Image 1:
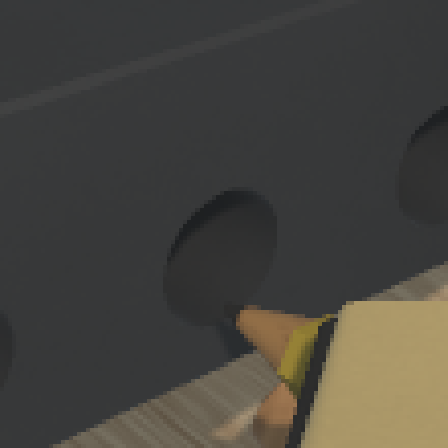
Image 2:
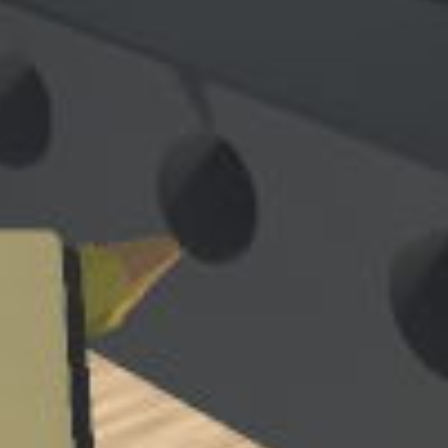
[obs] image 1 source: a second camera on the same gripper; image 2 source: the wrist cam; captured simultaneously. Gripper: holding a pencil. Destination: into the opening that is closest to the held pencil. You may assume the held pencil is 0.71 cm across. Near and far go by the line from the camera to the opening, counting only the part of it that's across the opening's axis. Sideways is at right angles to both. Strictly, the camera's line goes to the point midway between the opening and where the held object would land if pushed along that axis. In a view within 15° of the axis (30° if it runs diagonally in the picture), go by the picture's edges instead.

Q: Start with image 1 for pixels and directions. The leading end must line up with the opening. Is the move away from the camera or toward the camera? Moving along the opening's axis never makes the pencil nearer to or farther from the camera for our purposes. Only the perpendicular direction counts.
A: Away
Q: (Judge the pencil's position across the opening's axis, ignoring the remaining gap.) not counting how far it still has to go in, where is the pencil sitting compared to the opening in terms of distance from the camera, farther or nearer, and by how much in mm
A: nearer, 3.9 mm
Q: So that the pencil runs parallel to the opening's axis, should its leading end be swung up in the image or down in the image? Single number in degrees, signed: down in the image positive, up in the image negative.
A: -2
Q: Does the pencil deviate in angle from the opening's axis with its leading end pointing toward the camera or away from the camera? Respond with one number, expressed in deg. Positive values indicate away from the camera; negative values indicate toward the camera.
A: 5
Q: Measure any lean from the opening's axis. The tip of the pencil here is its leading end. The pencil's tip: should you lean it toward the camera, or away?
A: toward
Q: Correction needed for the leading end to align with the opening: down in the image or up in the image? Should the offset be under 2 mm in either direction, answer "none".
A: Up
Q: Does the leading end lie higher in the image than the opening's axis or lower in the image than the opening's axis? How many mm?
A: 3.3 mm lower
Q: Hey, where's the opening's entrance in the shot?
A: (222, 257)
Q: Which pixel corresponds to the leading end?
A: (226, 307)
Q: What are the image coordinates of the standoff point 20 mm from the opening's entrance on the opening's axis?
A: (369, 350)
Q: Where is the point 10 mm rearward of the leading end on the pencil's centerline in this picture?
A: (297, 348)
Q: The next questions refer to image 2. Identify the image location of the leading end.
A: (193, 235)
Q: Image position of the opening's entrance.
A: (205, 196)
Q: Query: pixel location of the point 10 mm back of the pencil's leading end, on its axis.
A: (119, 274)
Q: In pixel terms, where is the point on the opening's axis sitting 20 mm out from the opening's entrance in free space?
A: (53, 246)
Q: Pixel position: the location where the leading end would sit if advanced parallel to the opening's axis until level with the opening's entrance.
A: (246, 217)
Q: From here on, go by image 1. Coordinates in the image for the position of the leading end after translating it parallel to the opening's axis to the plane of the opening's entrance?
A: (175, 274)
